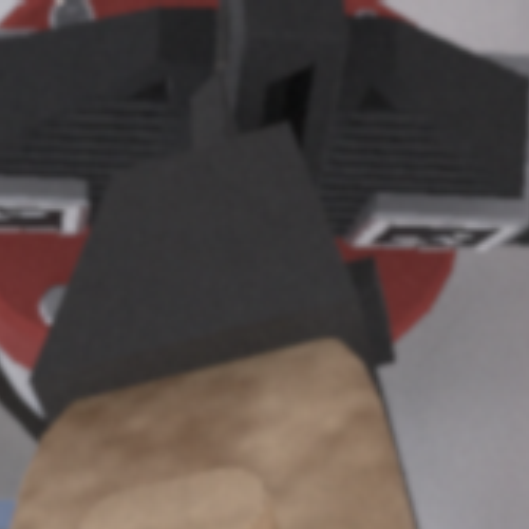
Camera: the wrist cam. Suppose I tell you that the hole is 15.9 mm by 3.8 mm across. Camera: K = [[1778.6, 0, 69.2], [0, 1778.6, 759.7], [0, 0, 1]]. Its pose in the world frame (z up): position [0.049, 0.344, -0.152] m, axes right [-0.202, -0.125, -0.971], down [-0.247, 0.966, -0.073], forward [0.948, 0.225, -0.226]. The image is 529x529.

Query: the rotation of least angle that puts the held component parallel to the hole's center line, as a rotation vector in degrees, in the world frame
[0, 0, -1]
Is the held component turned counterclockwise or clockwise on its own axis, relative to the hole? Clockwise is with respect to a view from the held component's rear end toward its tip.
counterclockwise
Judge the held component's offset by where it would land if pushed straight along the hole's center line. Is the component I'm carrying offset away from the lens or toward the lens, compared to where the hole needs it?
It's offset toward the lens.
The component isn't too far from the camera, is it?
No, it isn't.
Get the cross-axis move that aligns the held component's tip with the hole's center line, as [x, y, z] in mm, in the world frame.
[-0.8, -0.3, -4.6]
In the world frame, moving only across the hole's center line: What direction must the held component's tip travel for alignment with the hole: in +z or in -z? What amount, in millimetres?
4.6 mm -z
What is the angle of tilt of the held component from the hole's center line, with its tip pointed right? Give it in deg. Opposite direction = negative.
+0.1
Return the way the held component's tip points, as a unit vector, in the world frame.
[0.76, -0.64, -0.09]
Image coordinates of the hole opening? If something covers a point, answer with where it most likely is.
x=279, y=145
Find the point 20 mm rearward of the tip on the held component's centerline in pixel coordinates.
x=234, y=297
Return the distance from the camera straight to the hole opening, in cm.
16.0 cm
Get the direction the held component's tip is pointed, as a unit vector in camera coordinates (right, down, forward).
[0.01, -0.80, 0.60]
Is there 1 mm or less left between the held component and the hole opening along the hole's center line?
yes
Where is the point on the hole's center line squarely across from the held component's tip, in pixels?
x=279, y=147
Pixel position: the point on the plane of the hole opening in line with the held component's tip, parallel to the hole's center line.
x=224, y=142
